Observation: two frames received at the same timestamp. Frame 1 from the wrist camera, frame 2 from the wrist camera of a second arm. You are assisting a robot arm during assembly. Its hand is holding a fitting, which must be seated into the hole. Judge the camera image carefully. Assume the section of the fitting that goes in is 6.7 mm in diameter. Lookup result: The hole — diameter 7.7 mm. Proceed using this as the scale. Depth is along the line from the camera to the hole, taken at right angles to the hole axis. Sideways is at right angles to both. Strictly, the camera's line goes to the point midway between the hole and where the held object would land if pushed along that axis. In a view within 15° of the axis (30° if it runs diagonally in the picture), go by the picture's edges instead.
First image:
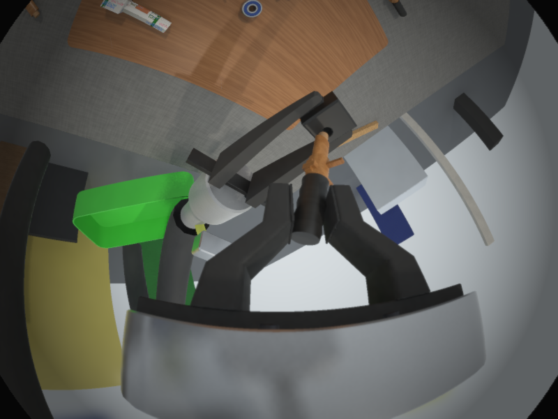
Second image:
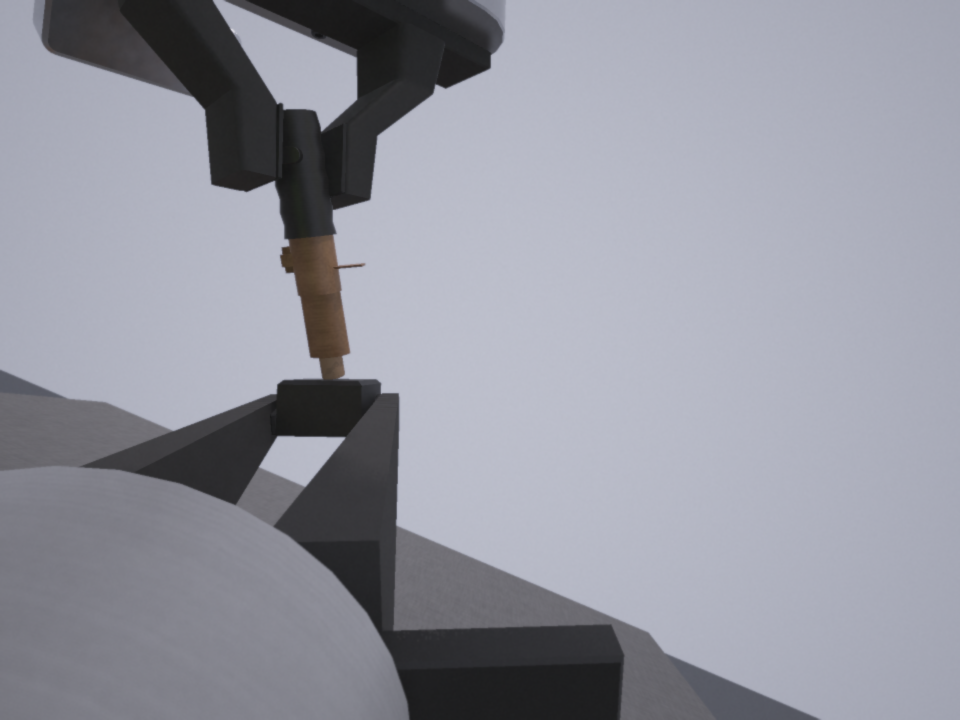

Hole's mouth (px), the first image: (326, 132)
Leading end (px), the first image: (323, 135)
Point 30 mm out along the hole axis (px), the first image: (338, 161)
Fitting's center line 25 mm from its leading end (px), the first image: (319, 161)
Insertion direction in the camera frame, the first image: [-0.03, -0.79, 0.62]
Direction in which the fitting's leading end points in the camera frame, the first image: [0.24, -0.83, 0.51]
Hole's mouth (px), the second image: (337, 379)
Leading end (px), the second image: (333, 376)
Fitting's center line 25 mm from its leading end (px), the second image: (319, 291)
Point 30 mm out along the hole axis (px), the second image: (339, 279)
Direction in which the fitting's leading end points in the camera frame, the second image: [0.09, 0.96, 0.25]
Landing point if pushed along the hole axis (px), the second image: (333, 380)
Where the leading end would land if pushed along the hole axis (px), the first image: (322, 134)
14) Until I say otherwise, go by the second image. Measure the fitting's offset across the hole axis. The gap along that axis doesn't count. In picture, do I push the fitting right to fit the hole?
Yes
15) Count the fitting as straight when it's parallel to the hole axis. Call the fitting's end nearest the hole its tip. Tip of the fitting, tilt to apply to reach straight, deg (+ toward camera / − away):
14.0°
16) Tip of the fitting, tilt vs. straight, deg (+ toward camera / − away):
-14.0°
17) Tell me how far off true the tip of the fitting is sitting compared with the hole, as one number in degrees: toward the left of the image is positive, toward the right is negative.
-9.6°
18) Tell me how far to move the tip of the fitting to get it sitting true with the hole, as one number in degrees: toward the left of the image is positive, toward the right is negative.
9.6°
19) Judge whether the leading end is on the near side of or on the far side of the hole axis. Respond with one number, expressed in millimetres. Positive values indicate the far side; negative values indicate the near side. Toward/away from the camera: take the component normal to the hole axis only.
-2.9
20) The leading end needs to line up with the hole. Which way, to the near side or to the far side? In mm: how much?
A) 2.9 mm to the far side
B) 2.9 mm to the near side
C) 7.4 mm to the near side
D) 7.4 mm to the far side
A
